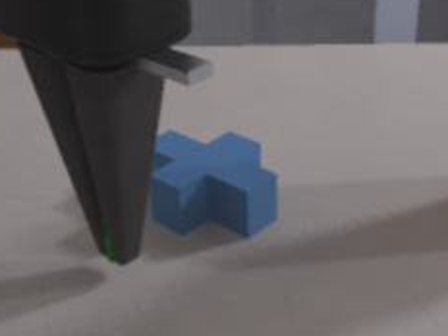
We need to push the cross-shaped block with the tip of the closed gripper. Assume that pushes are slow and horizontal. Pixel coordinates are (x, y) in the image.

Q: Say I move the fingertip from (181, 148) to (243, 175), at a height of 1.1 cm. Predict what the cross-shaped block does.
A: It slides, and turns clockwise by about 30° (seen from above).
